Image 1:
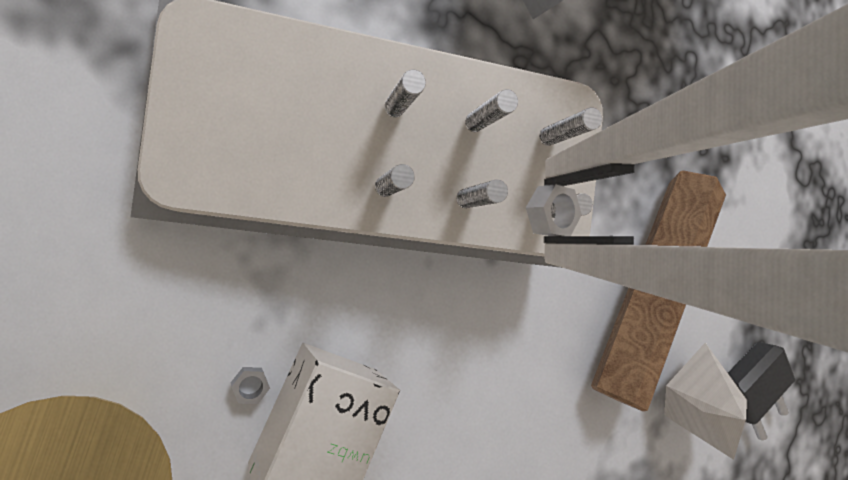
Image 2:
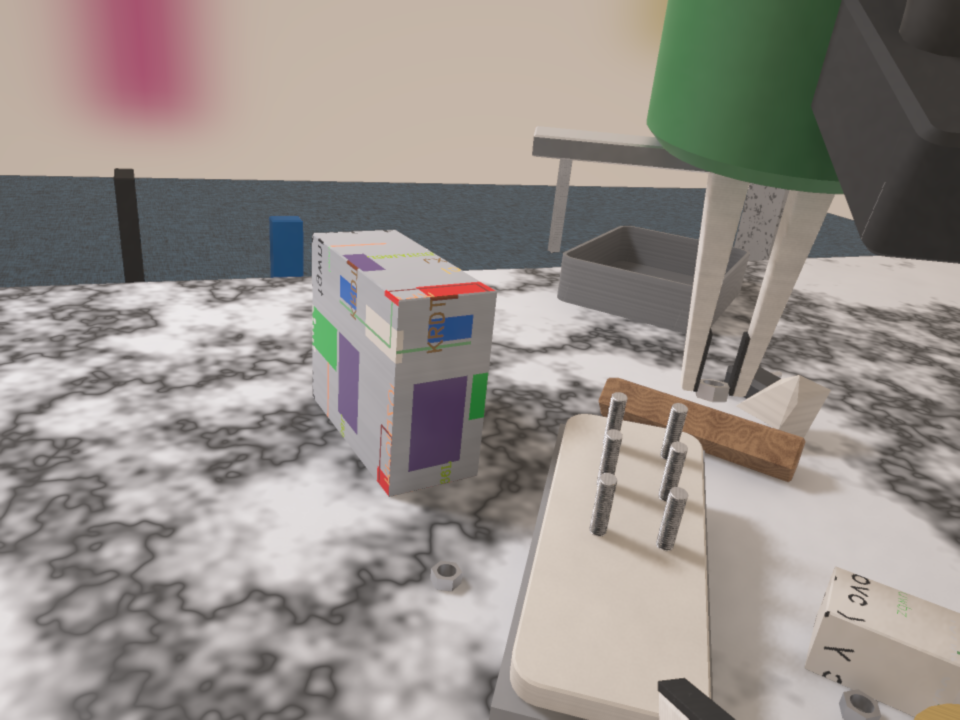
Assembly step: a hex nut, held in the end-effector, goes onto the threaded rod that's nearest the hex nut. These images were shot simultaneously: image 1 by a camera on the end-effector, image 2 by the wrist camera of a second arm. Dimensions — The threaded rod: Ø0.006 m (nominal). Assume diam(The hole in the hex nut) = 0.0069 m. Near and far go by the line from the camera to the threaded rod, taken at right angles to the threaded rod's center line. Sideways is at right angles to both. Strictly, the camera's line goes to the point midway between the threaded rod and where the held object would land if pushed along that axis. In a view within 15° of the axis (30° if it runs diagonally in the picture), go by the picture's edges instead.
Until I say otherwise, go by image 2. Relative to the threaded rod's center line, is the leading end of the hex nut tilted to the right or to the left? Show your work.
Leading end at (710, 397)
10 mm back along its center line: (716, 368)
If it were straight, that would be at (717, 372)
The difference has a component of 2.3 px to the left
At about 3.22 px/mm, that's 2.3 / 3.22 = 0.7 mm
Its tail end leans asin(0.7 / 10) = 4° that way, so its leading end points to the right
Answer: Right
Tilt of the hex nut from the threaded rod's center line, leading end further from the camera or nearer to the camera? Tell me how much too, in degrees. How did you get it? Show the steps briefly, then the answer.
If it were straight, the hex nut would be seen about 58° from end-on
It's seen about 75° from end-on
Its tail end leans 75 - 58 = 17° further from the camera, so its leading end points nearer to the camera
Answer: Nearer, 17°
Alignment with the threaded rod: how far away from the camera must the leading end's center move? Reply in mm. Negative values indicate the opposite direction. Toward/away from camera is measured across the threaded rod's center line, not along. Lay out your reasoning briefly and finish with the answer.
Image 2: leading end at (710, 397), threaded rod at (679, 446)
Image 1: leading end at (544, 211), threaded rod at (497, 191)
Let g be the gap along the axis, d the offset away from image 2's camera, and s the offset to the right in image 2
s ≈ 5.4 mm
In image 2 it looks 18.3 mm out along the axis: 0.8 g + 0.6 d - 0.01 s = 18.3
In image 1 it looks 8.3 mm out along the axis: 0.4 g + 0.8 d - 0.45 s = 8.3
Solving: g = 20.6 mm, d = 3.1 mm
Answer: -3.1
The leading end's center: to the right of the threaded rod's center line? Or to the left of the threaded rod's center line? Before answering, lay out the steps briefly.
Leading end at (710, 397), threaded rod at (679, 446)
Gap along the axis ≈ 20.5 mm
Pushed straight on, it lands at (696, 445)
Its miss has a component of 16.4 px to the right
Scale that way ≈ 3.02 px/mm
Offset = 16.4 / 3.02 = 5.4 mm
Answer: Right
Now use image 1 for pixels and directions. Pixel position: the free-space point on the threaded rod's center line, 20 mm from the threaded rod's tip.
(536, 182)
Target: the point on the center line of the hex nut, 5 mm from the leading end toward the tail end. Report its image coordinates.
(562, 211)
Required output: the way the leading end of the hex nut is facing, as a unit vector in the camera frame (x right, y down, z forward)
[-0.54, -0.02, 0.84]
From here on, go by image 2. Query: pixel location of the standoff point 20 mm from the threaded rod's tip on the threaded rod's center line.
(692, 399)
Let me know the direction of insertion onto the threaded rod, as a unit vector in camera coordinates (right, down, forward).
[-0.06, 0.84, 0.54]
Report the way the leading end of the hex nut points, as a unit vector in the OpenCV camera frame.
[-0.11, 0.96, 0.26]
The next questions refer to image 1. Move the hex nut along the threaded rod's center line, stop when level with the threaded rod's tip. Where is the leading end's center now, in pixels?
(503, 215)
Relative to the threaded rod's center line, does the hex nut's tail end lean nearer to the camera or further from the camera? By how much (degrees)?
Further, 18°
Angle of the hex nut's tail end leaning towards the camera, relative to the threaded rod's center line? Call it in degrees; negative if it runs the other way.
-18
